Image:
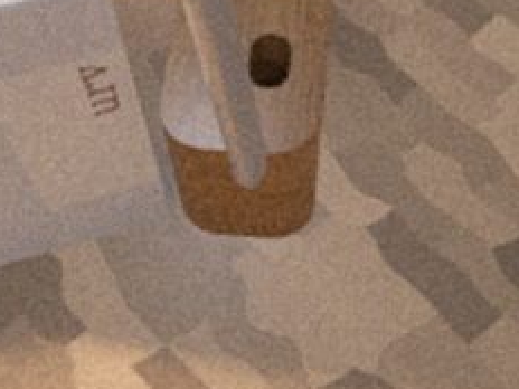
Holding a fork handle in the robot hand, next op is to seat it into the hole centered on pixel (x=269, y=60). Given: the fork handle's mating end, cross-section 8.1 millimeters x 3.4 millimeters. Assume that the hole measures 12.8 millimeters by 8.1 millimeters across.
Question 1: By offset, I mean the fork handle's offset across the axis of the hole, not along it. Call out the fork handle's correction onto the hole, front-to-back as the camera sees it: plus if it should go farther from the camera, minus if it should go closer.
+25.5 mm
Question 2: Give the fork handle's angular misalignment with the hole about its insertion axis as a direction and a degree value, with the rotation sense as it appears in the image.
clockwise 25 deg
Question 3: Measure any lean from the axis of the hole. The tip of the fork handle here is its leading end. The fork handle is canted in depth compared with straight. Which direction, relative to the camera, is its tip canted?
Toward the camera
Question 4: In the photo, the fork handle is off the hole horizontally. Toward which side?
The left side
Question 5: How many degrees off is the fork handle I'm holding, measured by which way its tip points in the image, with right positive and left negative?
7°
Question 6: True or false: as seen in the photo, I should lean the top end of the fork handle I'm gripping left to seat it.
False
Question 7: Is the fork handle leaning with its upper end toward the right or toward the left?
Its upper end is leaning toward the left.
